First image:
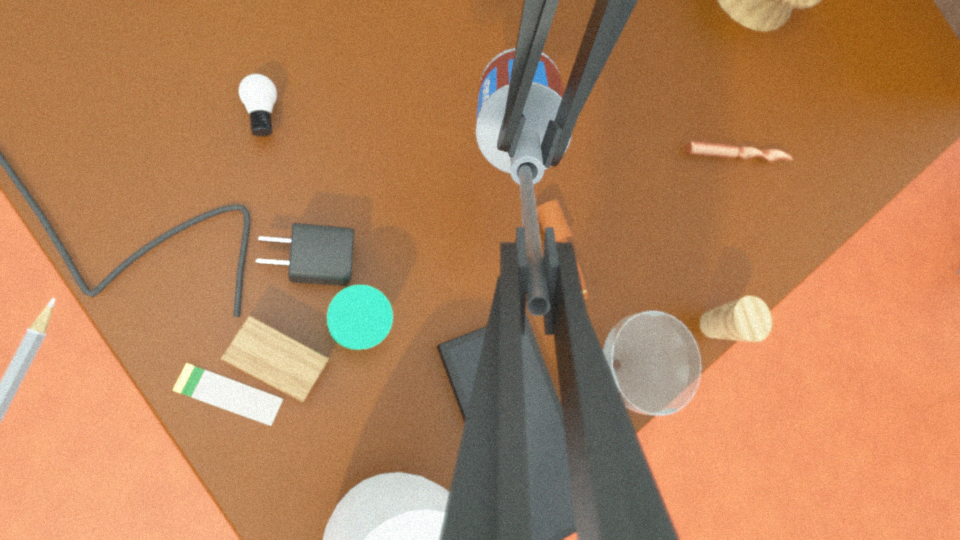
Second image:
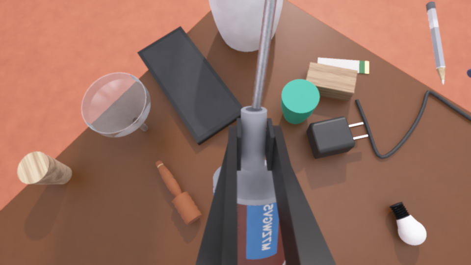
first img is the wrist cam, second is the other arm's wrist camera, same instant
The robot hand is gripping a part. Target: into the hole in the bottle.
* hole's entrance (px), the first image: (527, 171)

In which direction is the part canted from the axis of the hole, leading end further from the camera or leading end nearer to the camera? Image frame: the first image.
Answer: further

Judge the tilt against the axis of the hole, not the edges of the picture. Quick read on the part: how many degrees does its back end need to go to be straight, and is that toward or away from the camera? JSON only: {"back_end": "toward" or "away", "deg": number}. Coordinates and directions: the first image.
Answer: {"back_end": "away", "deg": 12.5}
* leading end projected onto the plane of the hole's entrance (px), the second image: (256, 109)
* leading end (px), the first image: (525, 171)
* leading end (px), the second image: (256, 106)
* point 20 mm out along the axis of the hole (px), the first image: (529, 197)
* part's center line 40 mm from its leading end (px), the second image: (268, 19)
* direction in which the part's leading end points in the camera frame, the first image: [0.05, -0.41, 0.91]
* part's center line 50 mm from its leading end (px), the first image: (529, 213)
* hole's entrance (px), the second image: (253, 109)
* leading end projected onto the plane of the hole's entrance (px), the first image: (525, 169)
